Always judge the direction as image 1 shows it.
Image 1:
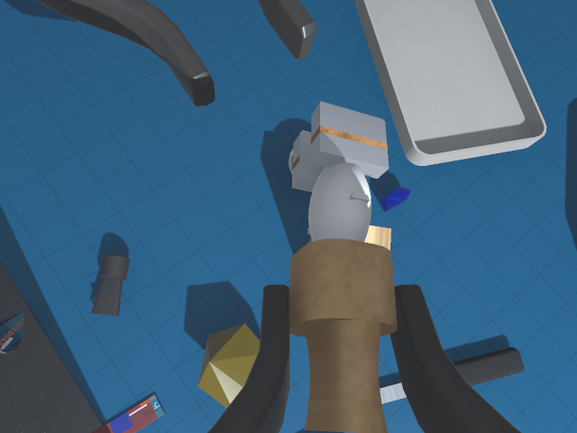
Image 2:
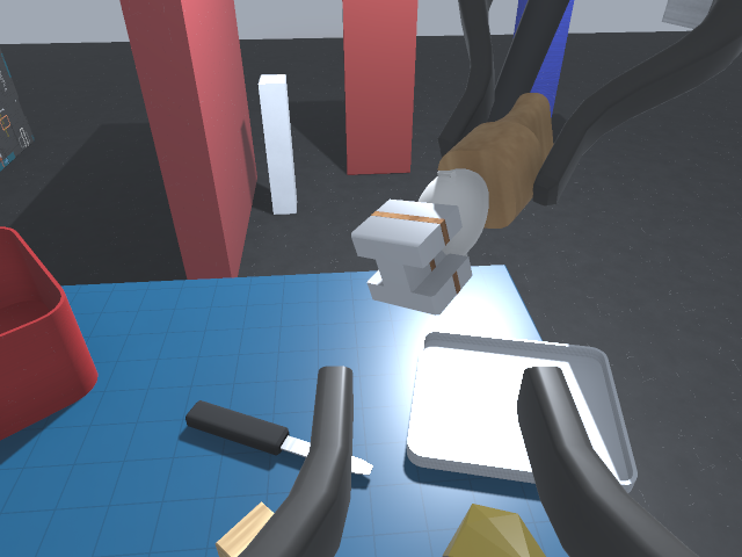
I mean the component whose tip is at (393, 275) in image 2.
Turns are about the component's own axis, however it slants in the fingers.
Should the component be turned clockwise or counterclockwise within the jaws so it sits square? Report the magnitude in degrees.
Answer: 20° counterclockwise
